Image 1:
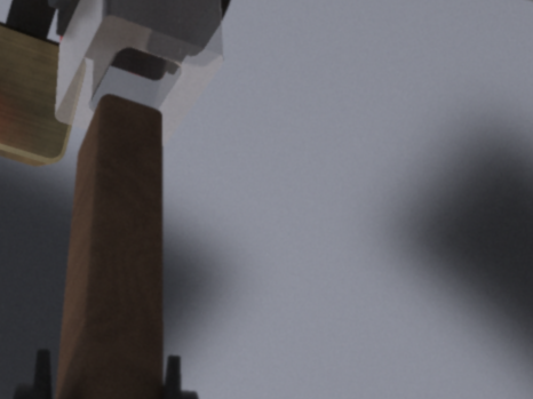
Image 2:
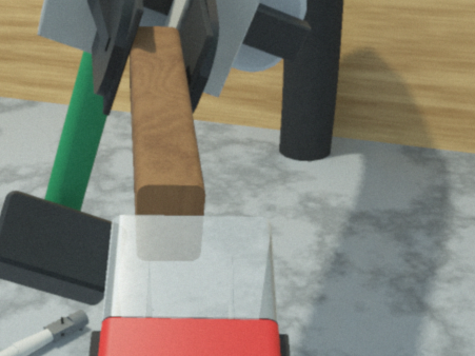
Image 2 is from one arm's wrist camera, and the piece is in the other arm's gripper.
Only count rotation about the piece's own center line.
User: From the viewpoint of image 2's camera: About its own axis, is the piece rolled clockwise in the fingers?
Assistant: no

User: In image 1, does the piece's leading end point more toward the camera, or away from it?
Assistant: away

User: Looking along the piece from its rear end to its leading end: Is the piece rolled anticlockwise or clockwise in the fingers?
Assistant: clockwise

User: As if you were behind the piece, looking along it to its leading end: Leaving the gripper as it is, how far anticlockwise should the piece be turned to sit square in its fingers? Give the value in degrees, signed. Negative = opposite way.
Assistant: 18.2

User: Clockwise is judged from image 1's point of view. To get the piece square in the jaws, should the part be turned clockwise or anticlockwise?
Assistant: anticlockwise
